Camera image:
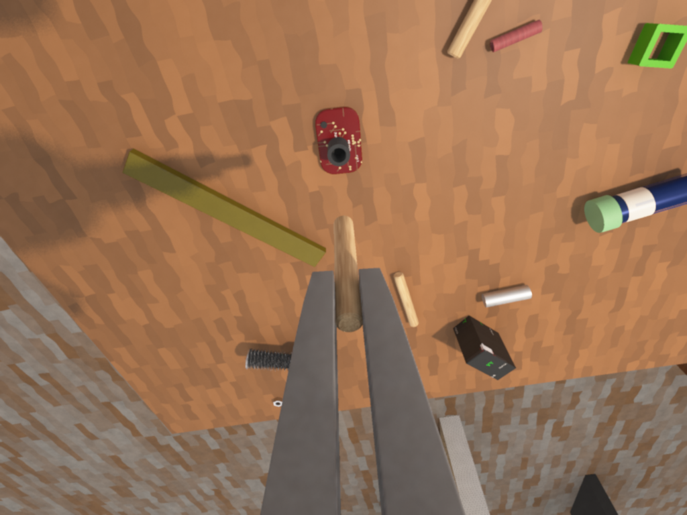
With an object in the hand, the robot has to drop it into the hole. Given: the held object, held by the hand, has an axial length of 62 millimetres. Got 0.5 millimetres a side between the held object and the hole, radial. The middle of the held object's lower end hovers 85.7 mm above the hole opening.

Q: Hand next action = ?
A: It's lined up and straight, so push it straight in.
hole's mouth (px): (338, 155)
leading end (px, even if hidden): (343, 223)
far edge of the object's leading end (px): (343, 229)
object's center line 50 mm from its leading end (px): (347, 297)
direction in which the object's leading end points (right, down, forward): [-0.03, -0.58, 0.82]
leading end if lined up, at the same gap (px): (342, 222)
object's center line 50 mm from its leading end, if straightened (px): (347, 297)
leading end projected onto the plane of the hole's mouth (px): (339, 155)
